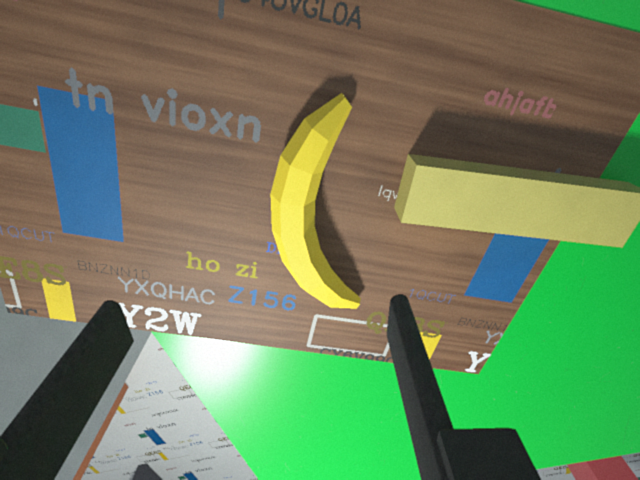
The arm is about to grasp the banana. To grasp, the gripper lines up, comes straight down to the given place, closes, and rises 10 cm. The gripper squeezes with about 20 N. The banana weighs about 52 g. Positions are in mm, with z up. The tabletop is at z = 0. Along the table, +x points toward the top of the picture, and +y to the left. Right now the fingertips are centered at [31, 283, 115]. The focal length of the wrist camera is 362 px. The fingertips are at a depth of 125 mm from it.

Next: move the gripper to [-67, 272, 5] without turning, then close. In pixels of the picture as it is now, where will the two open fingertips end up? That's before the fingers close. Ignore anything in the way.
[242, 318] and [363, 315]

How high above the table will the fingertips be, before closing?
5 mm

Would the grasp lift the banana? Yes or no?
No
